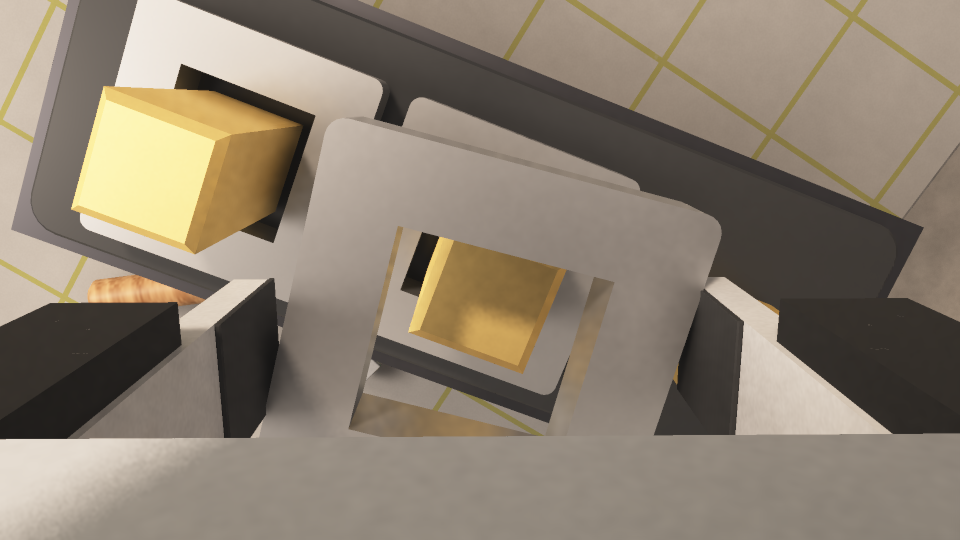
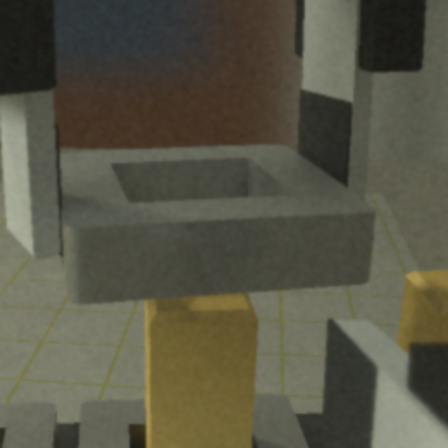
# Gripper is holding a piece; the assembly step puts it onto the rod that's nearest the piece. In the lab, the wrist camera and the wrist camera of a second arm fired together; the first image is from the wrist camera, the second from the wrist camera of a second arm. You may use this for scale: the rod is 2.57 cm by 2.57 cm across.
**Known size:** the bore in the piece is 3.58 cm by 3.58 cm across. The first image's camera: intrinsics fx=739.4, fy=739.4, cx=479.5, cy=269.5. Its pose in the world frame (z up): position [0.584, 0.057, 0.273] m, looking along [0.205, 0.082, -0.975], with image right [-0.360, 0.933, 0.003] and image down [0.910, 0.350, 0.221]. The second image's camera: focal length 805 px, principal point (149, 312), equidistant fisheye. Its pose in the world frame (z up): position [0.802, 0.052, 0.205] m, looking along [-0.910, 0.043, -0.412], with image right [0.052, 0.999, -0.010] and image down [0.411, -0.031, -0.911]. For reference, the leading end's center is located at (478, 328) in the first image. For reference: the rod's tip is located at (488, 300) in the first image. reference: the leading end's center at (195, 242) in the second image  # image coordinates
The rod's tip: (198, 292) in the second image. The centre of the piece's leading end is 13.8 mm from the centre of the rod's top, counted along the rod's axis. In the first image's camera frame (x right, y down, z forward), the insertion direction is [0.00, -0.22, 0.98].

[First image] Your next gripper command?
Turn the piece 6.2 degrees clockwise, as seen from its rear end. Then slide it straight on.
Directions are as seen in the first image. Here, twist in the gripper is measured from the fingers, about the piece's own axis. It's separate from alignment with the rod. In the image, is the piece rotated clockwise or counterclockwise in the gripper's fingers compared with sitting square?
clockwise
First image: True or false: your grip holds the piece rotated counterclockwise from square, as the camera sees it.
False
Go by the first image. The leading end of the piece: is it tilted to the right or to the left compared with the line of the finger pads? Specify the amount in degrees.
0.0 degrees
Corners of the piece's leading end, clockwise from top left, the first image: (347, 111), (697, 206), (594, 518), (274, 442)
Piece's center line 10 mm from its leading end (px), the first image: (478, 345)
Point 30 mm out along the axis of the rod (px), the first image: (490, 348)
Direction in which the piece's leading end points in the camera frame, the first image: [0.00, -0.22, 0.98]
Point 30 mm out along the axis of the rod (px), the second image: (200, 174)
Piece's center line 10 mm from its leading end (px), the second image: (195, 202)
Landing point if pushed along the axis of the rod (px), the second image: (194, 296)
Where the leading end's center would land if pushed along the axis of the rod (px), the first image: (478, 308)
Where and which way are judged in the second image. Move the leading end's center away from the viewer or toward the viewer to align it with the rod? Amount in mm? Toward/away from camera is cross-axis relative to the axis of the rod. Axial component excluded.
2.3 mm away
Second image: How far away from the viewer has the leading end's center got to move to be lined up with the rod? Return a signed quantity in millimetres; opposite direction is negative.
+2.3
